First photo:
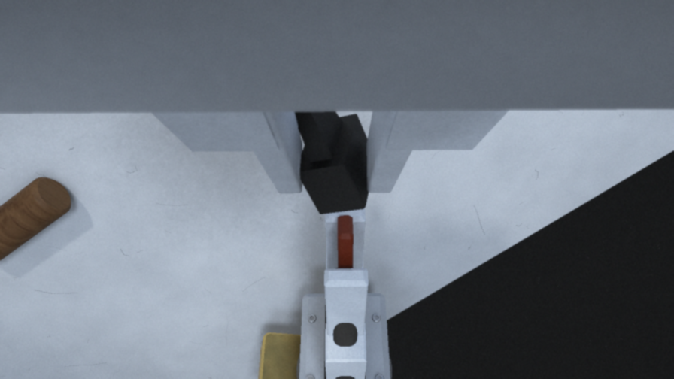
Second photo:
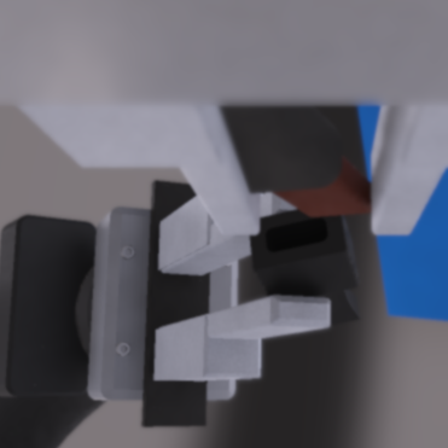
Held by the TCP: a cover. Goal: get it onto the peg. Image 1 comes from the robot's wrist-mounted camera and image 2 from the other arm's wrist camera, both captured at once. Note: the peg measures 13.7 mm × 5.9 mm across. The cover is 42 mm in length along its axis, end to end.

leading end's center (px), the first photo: (348, 185)
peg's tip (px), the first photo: (345, 224)
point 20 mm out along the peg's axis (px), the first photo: (345, 179)
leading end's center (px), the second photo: (296, 234)
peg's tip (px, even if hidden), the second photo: (342, 201)
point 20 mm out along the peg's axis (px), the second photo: (369, 222)
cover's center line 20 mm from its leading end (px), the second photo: (313, 275)
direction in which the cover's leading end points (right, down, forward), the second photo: [-0.20, -0.53, -0.83]
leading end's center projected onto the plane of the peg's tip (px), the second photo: (241, 205)
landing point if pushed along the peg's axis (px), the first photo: (348, 263)
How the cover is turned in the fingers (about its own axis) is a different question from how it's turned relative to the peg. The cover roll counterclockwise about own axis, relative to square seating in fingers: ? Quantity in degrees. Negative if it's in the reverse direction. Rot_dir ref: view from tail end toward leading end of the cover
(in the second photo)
-12
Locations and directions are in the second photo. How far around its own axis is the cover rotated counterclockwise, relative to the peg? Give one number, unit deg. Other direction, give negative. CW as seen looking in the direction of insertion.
-13
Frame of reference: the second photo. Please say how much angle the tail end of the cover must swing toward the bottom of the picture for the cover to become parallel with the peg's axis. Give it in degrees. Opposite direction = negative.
-21
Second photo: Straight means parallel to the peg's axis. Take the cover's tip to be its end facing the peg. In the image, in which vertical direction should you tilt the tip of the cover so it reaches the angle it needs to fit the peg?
Down
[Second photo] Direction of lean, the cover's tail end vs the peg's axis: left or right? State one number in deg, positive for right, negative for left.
-5
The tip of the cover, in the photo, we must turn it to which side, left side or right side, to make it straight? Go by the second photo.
left
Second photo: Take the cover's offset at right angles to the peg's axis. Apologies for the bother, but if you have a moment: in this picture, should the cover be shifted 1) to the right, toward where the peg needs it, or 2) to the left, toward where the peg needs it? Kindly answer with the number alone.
1
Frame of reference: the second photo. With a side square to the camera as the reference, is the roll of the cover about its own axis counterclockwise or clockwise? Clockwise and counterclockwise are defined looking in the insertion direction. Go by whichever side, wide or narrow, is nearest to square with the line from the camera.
counterclockwise
